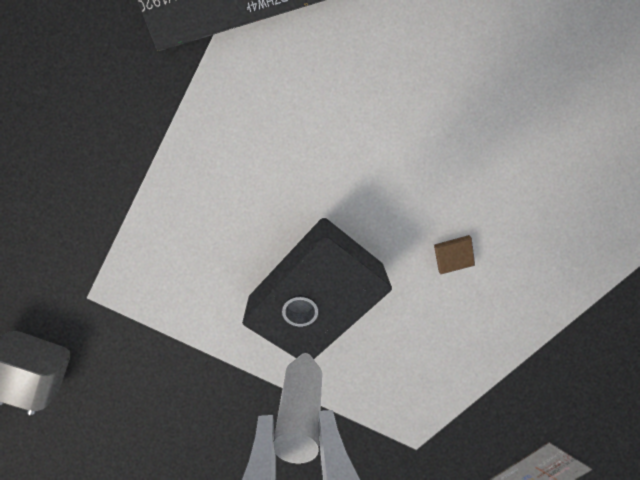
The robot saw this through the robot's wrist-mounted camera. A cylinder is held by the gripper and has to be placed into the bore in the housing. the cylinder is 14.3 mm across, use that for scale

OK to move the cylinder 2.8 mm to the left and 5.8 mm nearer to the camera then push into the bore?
No. That move goes the wrong way. Swing the cylinder's tail end 5° to the right, pivoting on its tip. Shift the cylinder 2.8 mm to the left and 5.8 mm further from the camera. Then push it straight in.
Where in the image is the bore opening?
(300, 312)
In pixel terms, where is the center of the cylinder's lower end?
(305, 357)
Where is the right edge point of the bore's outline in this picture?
(315, 312)
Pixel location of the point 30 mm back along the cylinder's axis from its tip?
(298, 422)
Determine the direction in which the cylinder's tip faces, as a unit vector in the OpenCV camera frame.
[0.07, -0.42, 0.90]
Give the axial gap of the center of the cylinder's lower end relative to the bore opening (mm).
37.5 mm
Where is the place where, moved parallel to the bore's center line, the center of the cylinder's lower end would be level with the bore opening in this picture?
(305, 302)
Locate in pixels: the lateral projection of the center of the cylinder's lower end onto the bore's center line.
(298, 367)
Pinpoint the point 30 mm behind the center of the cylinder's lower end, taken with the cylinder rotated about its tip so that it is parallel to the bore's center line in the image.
(305, 423)
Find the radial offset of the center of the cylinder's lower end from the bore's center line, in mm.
6.4 mm
